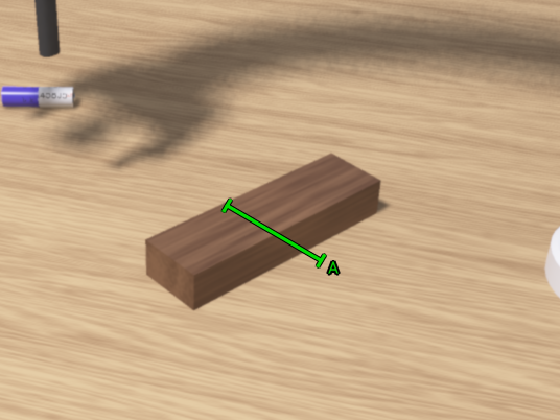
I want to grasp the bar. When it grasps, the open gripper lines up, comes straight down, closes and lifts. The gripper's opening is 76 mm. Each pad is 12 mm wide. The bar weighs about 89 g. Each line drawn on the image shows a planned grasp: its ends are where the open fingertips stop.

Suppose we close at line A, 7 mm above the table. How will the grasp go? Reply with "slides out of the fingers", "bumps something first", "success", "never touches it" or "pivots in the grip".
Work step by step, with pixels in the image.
Open fingertips: (227, 205) and (321, 260)
Way in: clear.
The fingers overlap it by 18 mm from their tips.
Width at the pads: 41 mm
Once gripped, the pads press on it head-on.
Weight: about 89 g
Center of mass: (267, 225), 3 mm horizontally from the middle of where it's gripped
The pads can hold that.
Answer: success
